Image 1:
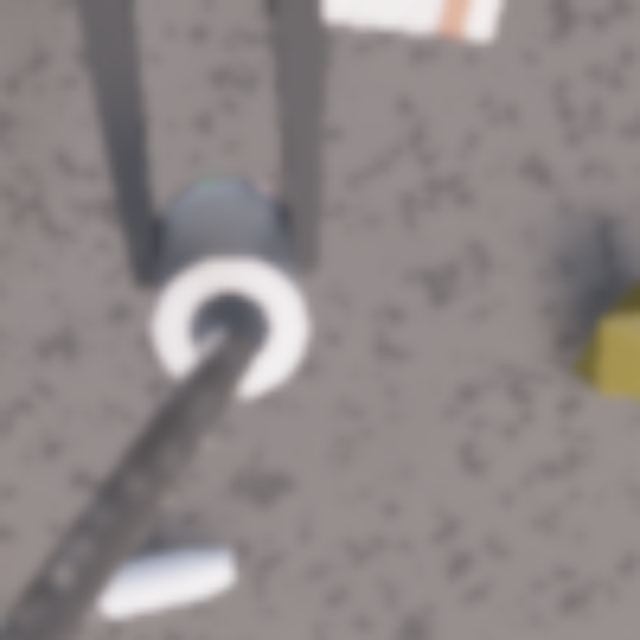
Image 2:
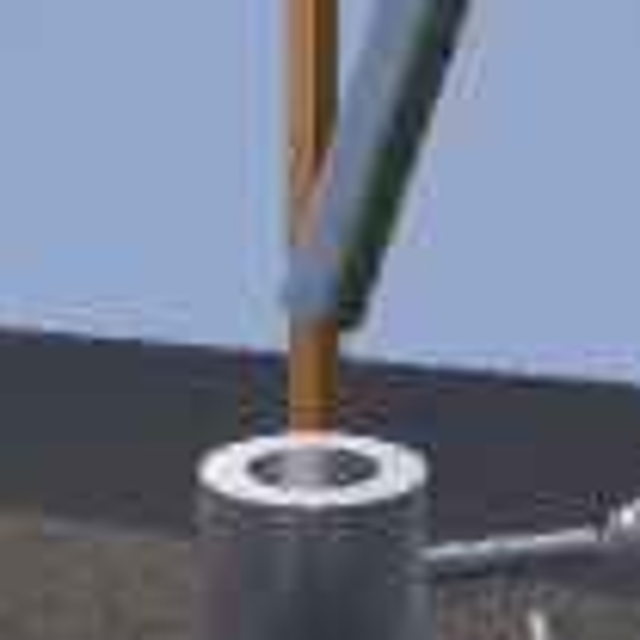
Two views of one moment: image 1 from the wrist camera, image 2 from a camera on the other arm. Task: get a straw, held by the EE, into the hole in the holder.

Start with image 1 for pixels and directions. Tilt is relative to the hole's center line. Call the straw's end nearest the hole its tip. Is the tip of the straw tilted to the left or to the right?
The tip is tilted to the right.
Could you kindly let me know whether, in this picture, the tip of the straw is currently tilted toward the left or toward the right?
The tip is tilted toward the right.
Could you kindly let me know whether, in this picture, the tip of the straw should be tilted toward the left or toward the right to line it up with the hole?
The tip should be tilted toward the left.
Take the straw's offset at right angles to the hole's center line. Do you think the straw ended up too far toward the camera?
Yes
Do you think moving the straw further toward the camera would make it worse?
Yes
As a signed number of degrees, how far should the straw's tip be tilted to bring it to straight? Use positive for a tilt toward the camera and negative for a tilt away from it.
-2°
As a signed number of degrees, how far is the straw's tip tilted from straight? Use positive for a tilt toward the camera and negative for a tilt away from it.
+2°
